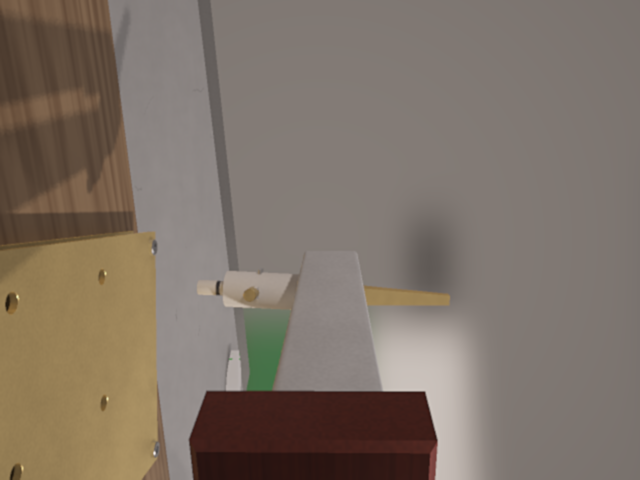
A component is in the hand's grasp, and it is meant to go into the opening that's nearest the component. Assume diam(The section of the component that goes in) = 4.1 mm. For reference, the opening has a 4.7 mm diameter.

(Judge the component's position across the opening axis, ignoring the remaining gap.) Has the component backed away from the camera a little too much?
No

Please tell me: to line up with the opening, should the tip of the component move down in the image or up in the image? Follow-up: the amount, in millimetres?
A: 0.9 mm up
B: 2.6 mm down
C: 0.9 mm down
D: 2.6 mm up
D

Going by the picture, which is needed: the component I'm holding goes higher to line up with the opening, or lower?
higher

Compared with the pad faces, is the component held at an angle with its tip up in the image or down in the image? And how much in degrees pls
Up, 2°

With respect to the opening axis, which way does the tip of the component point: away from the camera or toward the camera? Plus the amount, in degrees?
Away, 2°

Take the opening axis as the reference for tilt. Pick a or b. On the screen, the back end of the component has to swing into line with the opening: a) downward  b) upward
b

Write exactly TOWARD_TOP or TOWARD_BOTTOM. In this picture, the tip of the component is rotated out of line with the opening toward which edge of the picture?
TOWARD_TOP
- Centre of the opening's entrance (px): (102, 276)
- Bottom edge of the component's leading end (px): (198, 294)
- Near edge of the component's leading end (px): (196, 287)
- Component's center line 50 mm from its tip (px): (376, 296)
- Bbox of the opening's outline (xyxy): [98, 268, 105, 285]
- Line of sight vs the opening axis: 67°
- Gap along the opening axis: 28.3 mm
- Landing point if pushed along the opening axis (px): (100, 285)
